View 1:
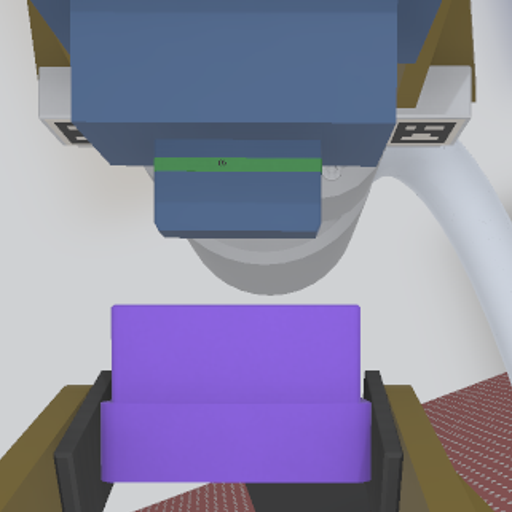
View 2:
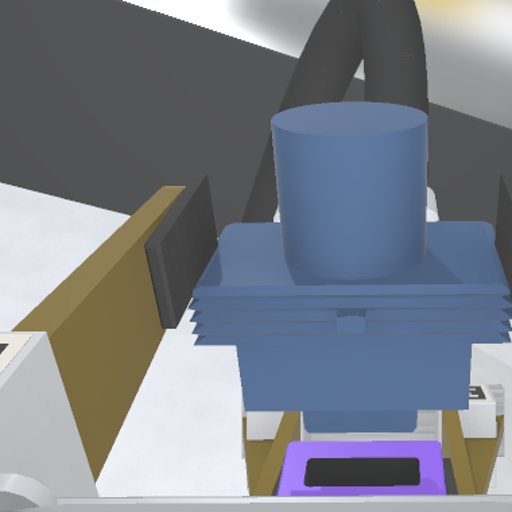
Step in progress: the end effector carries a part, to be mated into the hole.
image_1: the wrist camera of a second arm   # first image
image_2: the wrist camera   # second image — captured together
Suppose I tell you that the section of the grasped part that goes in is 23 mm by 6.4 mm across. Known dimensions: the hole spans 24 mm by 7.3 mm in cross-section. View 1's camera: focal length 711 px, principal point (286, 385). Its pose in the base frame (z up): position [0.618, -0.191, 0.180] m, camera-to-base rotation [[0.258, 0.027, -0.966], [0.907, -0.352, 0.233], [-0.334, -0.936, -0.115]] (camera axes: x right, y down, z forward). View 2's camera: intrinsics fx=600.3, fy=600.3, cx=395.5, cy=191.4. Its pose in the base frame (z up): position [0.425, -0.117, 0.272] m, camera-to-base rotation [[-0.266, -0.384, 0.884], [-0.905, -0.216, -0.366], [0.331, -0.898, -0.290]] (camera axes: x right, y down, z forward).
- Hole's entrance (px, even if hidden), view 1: (239, 308)
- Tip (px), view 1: (239, 234)
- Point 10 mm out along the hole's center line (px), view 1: (239, 240)
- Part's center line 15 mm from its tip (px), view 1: (239, 127)
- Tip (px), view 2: (361, 421)
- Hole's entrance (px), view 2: (362, 471)
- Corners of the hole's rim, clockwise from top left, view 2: (307, 458), (419, 457), (420, 485), (302, 486)
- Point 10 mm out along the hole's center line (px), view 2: (361, 435)
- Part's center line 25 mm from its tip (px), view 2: (357, 320)
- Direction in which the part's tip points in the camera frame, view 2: [0.01, 0.92, 0.39]
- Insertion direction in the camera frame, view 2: [0.00, 0.92, 0.39]
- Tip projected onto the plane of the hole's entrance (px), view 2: (362, 458)
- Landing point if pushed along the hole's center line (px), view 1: (239, 306)

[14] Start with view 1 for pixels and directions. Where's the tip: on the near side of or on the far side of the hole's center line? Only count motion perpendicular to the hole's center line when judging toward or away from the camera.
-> Near side
